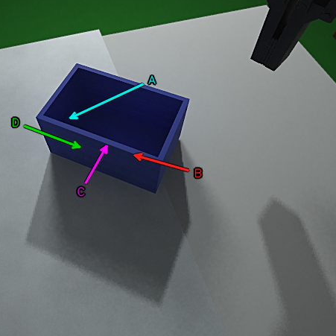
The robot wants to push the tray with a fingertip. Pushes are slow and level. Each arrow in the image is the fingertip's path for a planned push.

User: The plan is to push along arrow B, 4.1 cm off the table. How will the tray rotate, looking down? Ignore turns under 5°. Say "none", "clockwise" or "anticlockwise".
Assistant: clockwise

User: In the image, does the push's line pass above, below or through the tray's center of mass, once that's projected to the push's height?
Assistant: Below it

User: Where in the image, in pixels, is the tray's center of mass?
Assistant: [115, 130]

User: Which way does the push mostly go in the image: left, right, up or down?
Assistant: left
